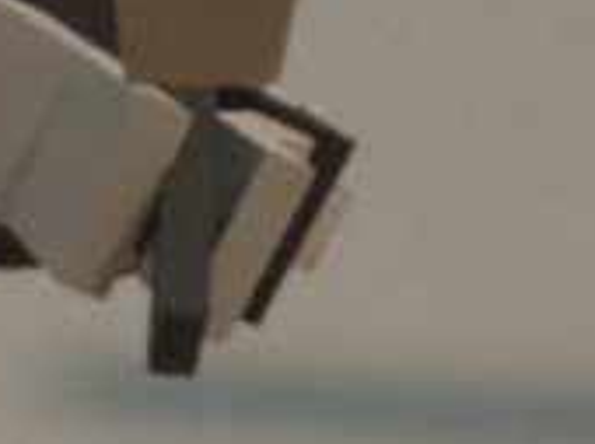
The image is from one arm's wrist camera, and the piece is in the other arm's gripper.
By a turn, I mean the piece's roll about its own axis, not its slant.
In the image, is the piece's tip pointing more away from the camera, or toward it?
Toward

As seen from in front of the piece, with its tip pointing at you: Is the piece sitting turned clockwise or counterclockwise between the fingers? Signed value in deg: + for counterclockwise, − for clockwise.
27

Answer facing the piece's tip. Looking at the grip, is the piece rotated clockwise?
No

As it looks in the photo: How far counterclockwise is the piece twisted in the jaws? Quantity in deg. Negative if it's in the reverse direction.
27
